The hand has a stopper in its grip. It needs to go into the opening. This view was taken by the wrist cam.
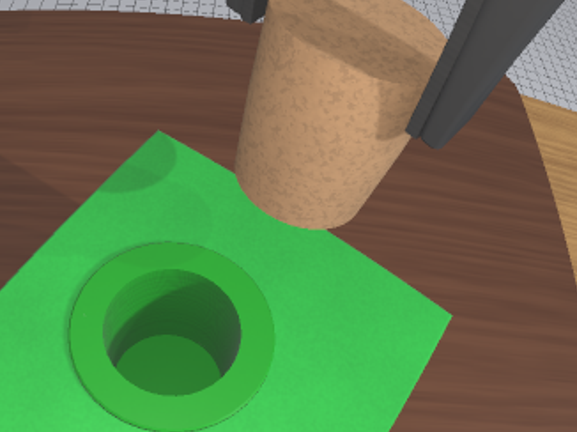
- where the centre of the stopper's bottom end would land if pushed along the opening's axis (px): (274, 249)
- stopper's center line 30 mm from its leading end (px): (363, 28)
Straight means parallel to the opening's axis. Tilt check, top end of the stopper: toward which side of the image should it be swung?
Left
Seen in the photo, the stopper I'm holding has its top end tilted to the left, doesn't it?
No
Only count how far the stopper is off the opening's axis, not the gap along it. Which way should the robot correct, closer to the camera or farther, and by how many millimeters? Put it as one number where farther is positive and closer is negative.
-22.0 mm
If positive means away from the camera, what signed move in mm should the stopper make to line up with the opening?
-22.0 mm
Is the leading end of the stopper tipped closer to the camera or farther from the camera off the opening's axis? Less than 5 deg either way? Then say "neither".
closer
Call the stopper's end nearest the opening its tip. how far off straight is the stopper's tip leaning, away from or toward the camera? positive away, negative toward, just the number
-7°
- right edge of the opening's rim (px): (239, 346)
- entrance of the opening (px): (172, 329)
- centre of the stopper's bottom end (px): (299, 177)
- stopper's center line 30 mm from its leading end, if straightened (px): (346, 36)
